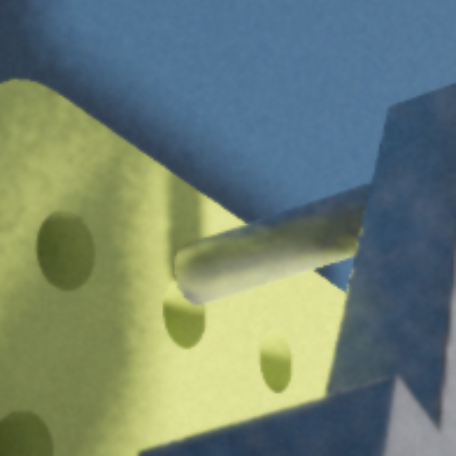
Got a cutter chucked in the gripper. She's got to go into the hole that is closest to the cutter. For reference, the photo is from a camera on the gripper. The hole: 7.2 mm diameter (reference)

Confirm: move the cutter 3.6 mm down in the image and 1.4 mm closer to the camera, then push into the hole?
No. Tilt the cutter's tail end 3° down in the image, pivoting on its leading end. Then make that move, and slide it straight in.
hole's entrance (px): (185, 312)
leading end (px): (189, 275)
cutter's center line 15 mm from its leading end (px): (313, 234)
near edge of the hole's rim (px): (163, 319)
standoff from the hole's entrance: 0.3 mm
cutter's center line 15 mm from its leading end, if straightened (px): (315, 241)
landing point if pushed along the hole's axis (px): (187, 275)
